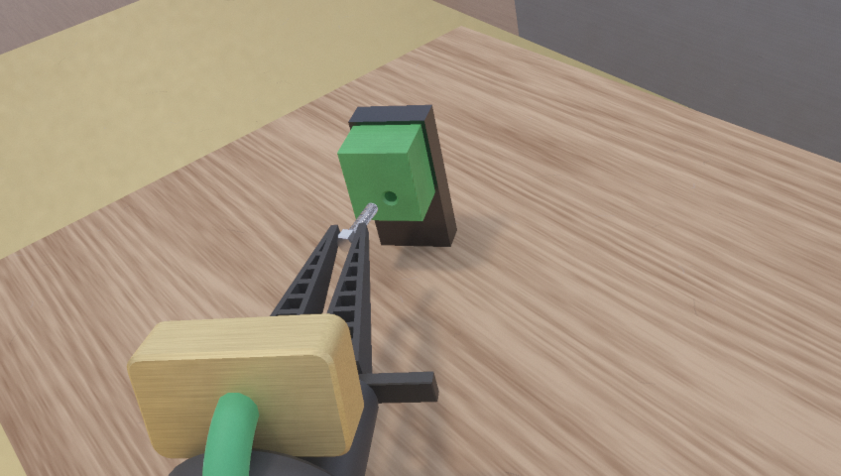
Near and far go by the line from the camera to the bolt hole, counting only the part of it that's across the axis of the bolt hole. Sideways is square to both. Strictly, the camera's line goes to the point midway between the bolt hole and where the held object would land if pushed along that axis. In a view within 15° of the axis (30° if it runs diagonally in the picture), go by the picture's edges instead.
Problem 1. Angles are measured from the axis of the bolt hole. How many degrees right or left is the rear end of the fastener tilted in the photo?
7° left.
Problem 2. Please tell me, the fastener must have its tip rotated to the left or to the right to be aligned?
To the left.
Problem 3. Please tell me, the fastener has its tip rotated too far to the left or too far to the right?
Too far to the right.
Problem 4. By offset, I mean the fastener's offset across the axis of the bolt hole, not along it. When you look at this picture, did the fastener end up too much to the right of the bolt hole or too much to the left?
left
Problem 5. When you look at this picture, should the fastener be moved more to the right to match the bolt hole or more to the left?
right
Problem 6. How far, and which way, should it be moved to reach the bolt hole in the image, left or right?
5.5 mm right
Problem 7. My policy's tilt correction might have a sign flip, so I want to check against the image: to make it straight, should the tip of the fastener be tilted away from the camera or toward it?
The tip should be tilted away from the camera.
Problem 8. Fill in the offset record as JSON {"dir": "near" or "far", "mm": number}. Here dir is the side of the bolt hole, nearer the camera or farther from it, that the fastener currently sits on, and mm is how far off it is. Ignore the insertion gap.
{"dir": "near", "mm": 4.9}
